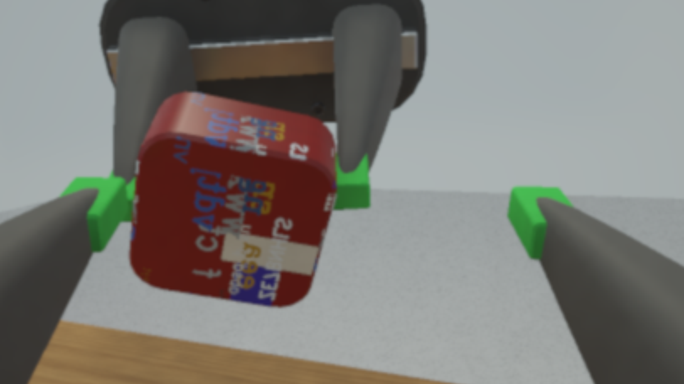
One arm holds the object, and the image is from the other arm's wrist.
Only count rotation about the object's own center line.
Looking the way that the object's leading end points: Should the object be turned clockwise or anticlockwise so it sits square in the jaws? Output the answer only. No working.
Clockwise

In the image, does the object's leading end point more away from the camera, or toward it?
Toward

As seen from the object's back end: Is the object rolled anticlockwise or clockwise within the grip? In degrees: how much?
16° anticlockwise
